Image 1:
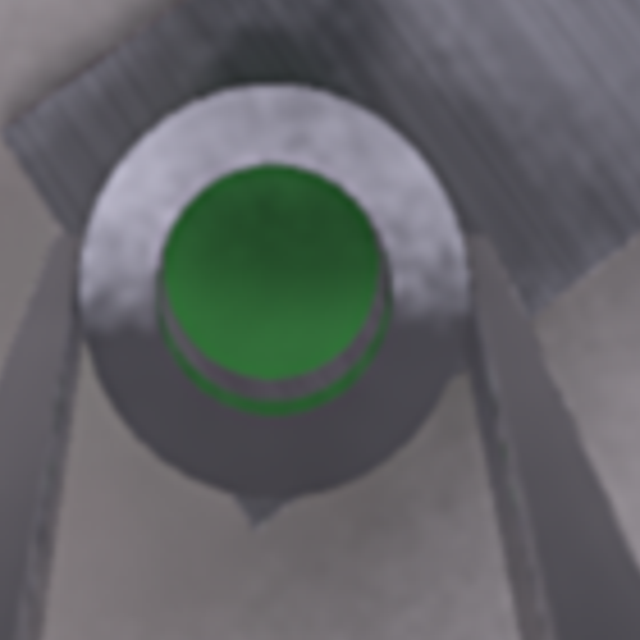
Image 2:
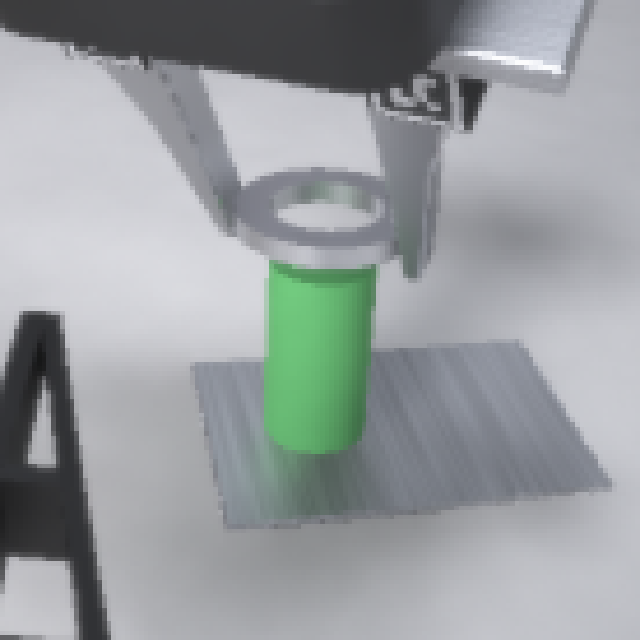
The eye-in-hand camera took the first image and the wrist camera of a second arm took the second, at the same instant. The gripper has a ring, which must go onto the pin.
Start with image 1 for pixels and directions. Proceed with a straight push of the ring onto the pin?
Yes. It's lined up and straight, so push it straight on.
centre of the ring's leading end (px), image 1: [272, 277]
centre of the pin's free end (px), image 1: [271, 263]
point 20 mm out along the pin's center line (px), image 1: [275, 304]
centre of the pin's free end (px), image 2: [323, 258]
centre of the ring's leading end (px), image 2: [325, 226]
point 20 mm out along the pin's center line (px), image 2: [328, 170]
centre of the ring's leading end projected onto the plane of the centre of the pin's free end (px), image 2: [323, 258]
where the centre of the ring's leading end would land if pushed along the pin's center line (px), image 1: [271, 263]
